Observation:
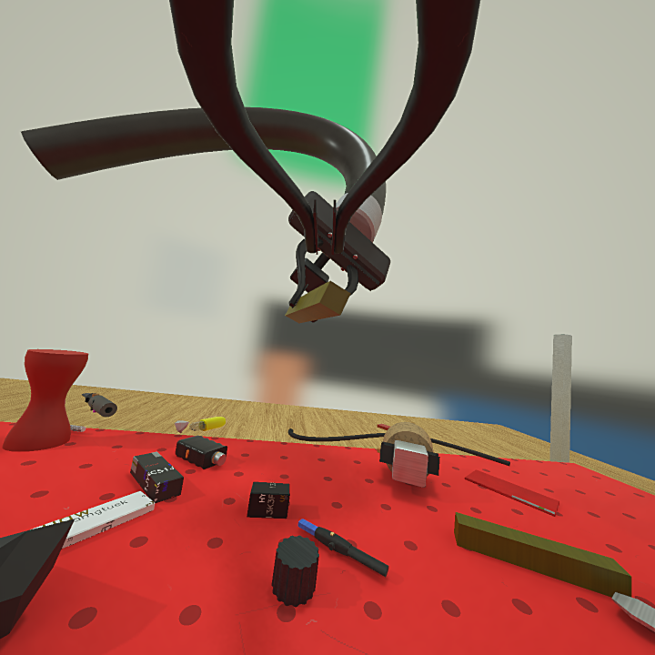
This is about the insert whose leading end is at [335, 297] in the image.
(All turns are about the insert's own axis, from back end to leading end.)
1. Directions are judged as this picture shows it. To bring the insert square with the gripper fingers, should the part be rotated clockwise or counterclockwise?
Clockwise

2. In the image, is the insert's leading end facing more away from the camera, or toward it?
Toward
